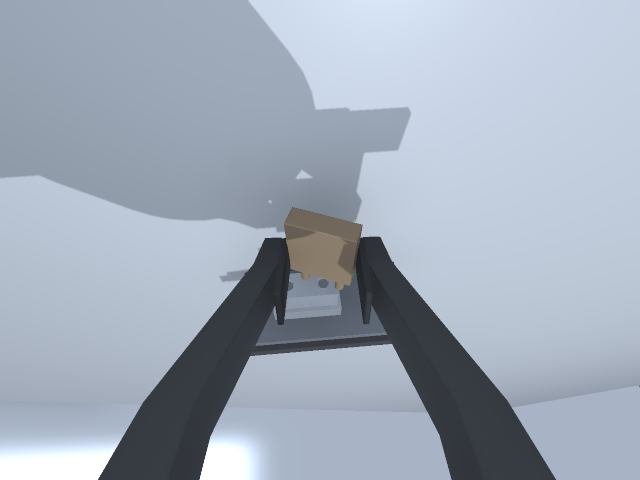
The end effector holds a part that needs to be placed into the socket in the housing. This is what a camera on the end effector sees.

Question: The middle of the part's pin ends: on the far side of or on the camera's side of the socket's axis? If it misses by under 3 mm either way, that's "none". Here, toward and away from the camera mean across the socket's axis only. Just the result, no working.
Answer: none

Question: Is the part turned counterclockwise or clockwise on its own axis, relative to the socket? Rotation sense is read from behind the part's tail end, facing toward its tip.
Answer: clockwise

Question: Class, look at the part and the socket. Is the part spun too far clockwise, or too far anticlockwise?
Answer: clockwise

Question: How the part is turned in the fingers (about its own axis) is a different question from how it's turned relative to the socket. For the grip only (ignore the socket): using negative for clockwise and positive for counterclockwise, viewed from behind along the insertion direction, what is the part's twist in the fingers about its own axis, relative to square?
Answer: -18°

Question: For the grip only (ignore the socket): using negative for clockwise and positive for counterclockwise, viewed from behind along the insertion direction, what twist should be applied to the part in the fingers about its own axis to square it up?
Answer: 18°

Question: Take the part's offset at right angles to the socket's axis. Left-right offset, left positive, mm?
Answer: -8 mm

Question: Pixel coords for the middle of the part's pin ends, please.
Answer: (322, 281)

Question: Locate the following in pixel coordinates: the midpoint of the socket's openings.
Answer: (305, 284)

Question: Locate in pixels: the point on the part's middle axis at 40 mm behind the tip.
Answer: (323, 232)

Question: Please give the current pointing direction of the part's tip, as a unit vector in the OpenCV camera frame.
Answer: [0.00, 0.58, 0.81]

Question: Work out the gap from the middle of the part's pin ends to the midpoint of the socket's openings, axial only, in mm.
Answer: 0 mm

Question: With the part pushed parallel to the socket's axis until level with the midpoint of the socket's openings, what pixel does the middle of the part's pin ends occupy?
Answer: (322, 281)

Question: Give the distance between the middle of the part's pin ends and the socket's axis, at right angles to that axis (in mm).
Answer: 8 mm
